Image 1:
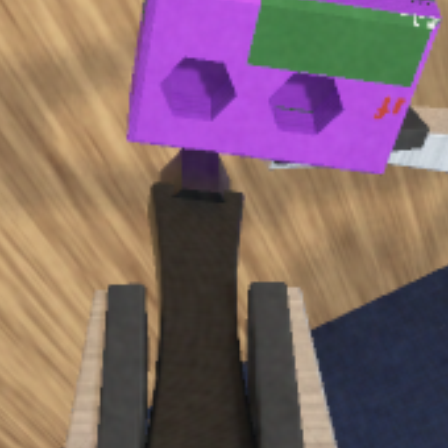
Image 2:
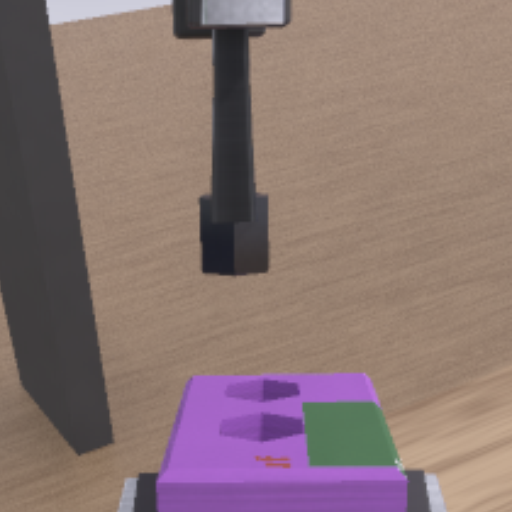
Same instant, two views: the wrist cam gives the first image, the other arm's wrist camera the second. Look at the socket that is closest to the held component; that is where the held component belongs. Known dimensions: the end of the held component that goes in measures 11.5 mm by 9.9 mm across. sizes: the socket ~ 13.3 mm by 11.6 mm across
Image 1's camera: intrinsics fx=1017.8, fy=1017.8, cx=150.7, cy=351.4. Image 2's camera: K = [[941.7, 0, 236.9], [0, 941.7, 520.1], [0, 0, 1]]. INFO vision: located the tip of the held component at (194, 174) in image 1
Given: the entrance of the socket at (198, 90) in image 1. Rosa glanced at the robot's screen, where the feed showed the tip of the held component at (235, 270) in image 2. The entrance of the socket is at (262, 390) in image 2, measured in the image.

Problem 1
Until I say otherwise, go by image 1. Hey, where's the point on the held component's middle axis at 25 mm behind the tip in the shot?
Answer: (196, 280)
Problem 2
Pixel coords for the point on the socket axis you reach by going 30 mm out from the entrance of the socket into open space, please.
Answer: (200, 200)
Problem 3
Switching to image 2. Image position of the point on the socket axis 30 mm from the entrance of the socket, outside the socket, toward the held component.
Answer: (259, 189)
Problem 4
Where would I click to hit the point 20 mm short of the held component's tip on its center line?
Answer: (233, 126)
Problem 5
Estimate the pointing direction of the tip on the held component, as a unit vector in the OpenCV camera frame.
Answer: [0.02, 0.92, 0.40]
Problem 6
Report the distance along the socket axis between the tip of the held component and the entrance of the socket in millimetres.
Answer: 18.6 mm
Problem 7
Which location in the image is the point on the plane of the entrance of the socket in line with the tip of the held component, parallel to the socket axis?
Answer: (238, 390)
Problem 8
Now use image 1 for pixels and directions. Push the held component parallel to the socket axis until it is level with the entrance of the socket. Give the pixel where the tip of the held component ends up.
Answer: (193, 109)
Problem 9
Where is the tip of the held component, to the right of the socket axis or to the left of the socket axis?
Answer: Left
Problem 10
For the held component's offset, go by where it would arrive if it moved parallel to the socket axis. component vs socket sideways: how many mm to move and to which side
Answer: 0.8 mm, right
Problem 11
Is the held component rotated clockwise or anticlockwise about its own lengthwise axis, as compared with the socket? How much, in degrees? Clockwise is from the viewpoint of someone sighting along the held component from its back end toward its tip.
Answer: 1 degree anticlockwise
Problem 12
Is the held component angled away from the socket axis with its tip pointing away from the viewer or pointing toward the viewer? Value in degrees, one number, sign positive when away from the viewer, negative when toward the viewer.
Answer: 0
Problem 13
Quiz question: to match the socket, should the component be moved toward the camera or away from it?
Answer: Toward it
